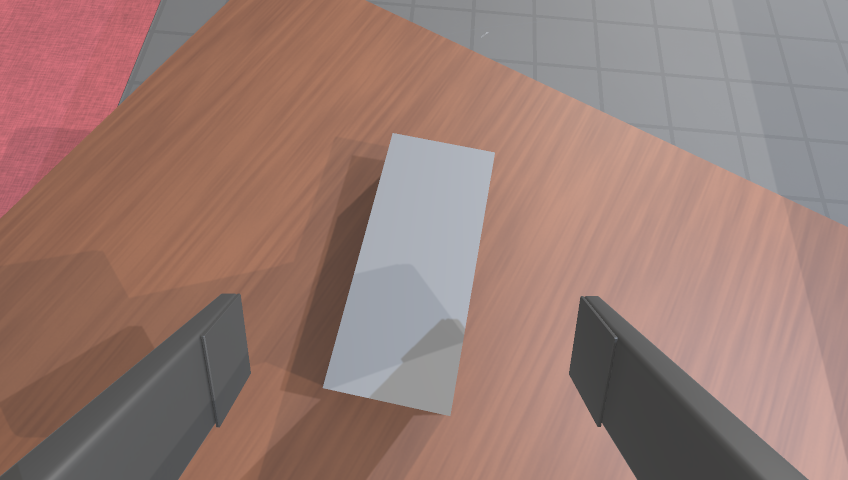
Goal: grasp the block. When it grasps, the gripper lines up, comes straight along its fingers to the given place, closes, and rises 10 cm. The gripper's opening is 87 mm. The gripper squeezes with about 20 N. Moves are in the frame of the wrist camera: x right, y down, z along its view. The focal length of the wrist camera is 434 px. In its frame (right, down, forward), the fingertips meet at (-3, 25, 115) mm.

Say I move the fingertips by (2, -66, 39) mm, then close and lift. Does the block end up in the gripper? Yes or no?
No

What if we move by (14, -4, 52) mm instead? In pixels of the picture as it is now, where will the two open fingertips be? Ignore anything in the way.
(338, 294) and (563, 296)

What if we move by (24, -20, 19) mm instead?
(348, 255) and (628, 257)

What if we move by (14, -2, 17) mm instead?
(315, 316) and (599, 318)

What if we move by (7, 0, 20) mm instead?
(294, 320) and (574, 322)

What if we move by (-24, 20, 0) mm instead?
(154, 409) and (484, 409)

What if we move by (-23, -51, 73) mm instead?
(263, 180) and (464, 183)

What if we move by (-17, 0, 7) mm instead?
(194, 329) and (504, 330)

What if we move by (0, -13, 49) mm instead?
(299, 272) and (529, 274)
